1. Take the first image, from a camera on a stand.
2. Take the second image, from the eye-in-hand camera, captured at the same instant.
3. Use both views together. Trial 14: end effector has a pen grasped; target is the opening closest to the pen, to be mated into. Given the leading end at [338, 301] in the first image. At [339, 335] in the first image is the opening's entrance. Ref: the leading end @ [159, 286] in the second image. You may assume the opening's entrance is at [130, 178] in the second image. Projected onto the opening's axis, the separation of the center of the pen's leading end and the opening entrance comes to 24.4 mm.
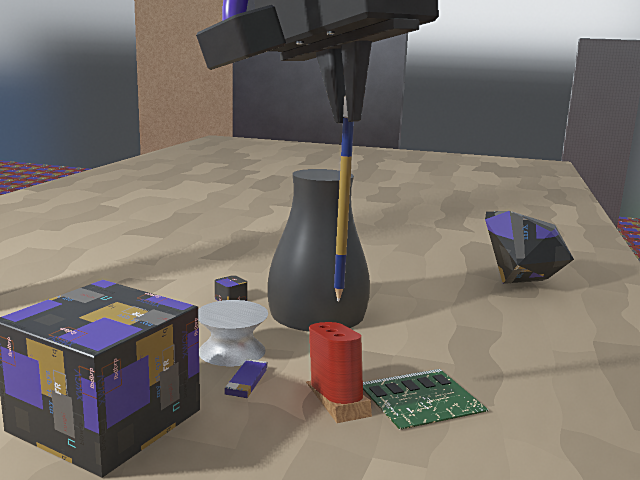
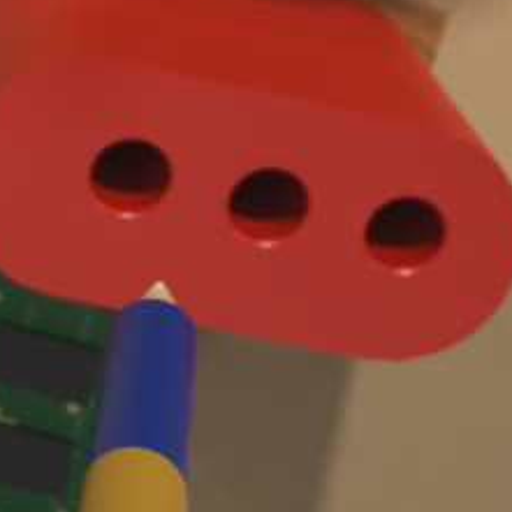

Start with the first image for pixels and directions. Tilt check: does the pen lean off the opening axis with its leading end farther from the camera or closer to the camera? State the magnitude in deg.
8° farther
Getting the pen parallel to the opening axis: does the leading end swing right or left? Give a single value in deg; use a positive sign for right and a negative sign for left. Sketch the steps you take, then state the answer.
Leading end at [338, 301]
50 mm back along its center line: [342, 233]
If it were straight, that would be at [336, 231]
The difference has a component of 5.8 px right
At about 1.44 px/mm, that's 5.8 / 1.44 = 4.0 mm
Its rear end leans asin(4.0 / 50) = 5° that way, so its leading end points left
Final answer: +5
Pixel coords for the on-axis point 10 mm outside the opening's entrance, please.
[339, 321]
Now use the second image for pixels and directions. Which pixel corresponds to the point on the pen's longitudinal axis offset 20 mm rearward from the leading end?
[146, 392]
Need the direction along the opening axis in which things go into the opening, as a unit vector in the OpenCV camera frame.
[0.01, -0.32, 0.95]
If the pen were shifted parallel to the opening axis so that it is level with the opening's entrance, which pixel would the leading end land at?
[130, 178]
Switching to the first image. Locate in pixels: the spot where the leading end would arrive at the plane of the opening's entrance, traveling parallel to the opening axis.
[339, 334]
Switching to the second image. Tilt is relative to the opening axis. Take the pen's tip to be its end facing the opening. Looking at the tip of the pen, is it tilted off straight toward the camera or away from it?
Away
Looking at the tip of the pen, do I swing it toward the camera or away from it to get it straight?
Toward
